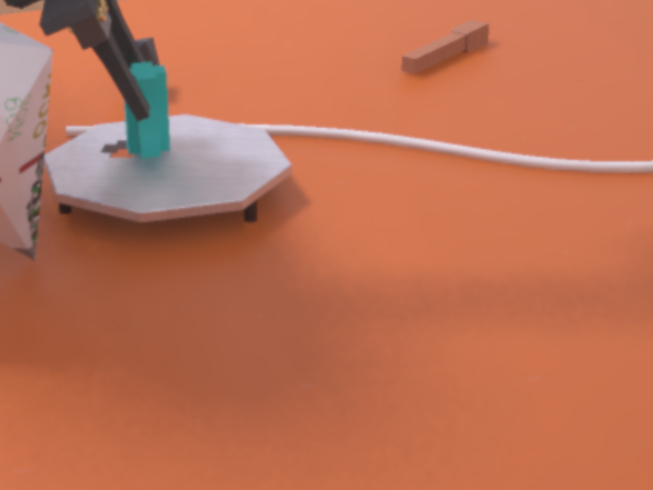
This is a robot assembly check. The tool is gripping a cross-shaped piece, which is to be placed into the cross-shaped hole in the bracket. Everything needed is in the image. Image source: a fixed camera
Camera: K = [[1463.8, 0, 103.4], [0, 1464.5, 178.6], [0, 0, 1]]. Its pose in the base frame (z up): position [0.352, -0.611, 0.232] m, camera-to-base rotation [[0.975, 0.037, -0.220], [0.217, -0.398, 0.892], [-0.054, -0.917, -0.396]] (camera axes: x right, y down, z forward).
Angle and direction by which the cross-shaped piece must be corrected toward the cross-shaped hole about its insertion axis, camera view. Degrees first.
18° clockwise

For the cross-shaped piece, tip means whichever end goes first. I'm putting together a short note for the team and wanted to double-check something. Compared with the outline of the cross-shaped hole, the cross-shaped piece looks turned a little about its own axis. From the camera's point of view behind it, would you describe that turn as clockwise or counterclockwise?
Counterclockwise

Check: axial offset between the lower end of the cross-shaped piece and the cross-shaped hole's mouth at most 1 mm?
Yes

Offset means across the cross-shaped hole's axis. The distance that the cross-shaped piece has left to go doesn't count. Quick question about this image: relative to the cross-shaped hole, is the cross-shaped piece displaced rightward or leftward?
It's displaced rightward.

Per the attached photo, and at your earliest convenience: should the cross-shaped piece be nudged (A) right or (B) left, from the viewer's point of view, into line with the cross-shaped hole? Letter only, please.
B

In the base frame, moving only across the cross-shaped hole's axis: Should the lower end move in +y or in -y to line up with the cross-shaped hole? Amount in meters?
0.000 m

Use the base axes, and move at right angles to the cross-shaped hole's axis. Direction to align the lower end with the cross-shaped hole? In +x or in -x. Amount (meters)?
0.010 m -x

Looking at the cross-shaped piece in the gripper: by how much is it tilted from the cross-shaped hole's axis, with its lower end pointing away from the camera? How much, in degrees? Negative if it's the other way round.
3

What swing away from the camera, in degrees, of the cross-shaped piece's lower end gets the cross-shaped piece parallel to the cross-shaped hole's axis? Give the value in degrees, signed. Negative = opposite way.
-3

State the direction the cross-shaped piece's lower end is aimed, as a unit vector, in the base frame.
[0.00, 0.06, -1.00]
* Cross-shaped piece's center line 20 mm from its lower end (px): [145, 101]
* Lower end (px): [148, 148]

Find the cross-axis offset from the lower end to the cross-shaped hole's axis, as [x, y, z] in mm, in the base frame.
[-9.6, 0.3, 0.0]
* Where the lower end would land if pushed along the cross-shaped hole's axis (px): [148, 150]
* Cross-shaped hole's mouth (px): [124, 149]

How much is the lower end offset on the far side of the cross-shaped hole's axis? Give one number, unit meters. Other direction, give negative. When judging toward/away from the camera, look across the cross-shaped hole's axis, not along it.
-0.002

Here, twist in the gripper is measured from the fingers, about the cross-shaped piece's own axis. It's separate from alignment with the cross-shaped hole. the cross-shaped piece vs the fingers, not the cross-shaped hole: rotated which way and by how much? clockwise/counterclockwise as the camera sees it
counterclockwise, 9°

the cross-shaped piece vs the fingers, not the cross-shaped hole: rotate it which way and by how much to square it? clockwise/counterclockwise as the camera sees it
clockwise, 9°
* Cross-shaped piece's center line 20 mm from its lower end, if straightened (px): [146, 100]
